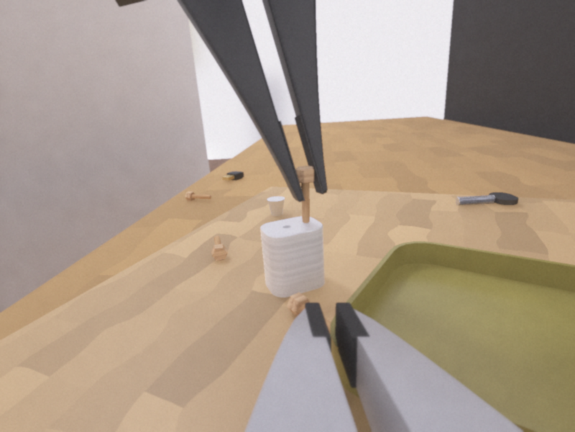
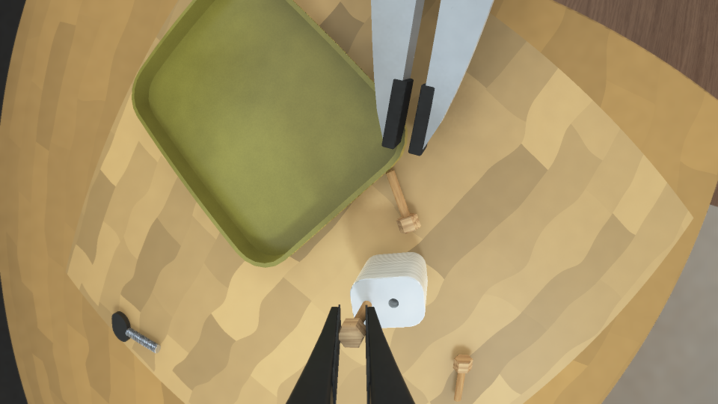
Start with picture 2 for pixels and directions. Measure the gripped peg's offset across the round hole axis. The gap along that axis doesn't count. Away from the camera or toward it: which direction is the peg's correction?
Toward the camera.

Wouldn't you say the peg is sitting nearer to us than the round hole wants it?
No

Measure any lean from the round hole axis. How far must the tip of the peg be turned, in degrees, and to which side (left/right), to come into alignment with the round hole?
2 degrees, left

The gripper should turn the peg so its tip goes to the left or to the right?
So the tip goes to the left.

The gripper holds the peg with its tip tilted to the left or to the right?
The tip is tilted to the right.

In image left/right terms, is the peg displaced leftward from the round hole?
Yes

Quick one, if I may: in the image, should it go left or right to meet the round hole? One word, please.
right

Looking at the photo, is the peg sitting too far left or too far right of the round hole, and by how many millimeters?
Too far left, 10.8 mm
